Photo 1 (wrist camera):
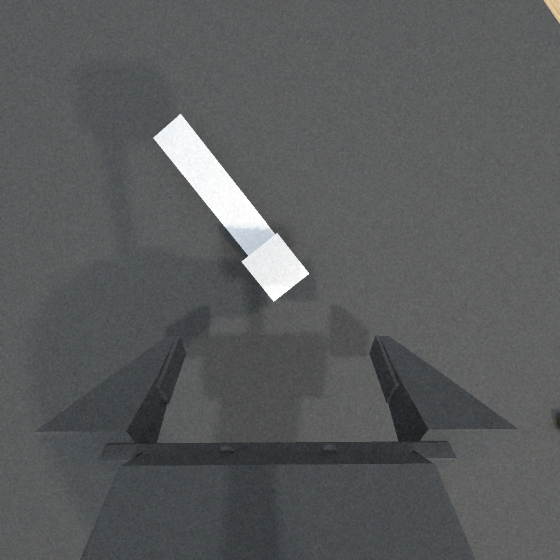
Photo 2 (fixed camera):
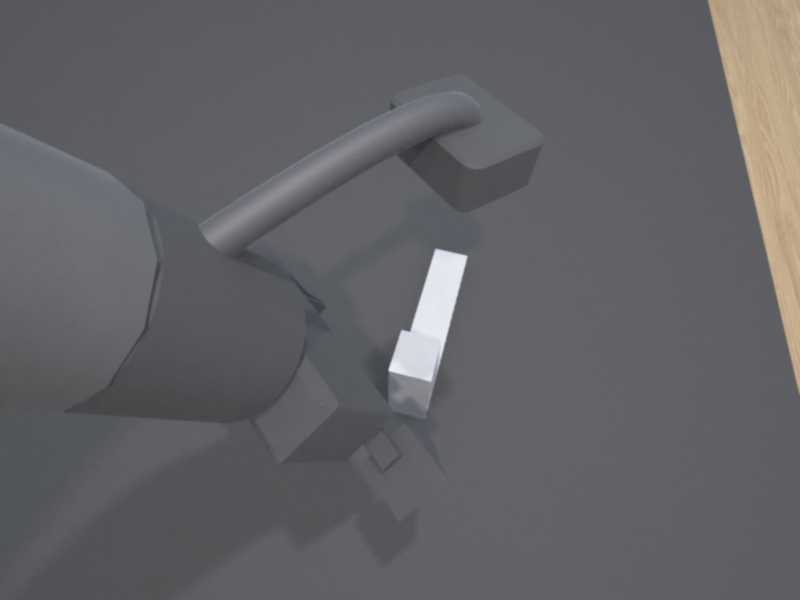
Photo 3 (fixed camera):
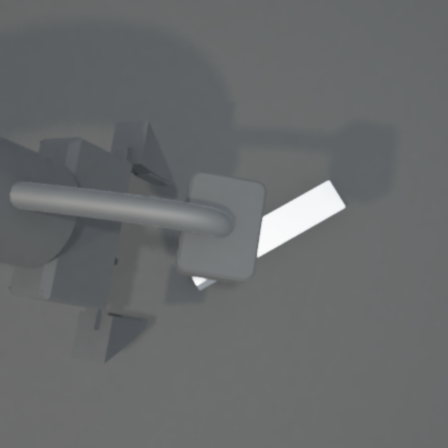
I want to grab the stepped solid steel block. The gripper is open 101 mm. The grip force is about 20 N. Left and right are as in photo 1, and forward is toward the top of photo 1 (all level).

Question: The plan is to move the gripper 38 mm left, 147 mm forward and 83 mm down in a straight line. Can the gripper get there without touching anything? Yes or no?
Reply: No
